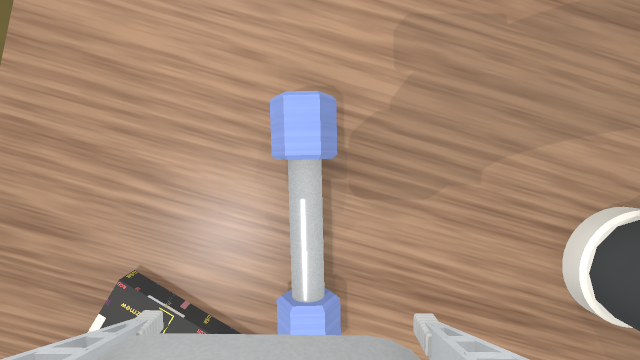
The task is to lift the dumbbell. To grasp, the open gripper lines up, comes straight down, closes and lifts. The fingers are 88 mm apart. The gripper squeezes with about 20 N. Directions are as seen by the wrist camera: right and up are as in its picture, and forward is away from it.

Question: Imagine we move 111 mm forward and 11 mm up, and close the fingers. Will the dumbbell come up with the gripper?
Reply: No

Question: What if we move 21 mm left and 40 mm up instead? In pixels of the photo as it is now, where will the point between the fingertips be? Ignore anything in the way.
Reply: (228, 209)

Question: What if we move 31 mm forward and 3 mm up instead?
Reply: (295, 285)
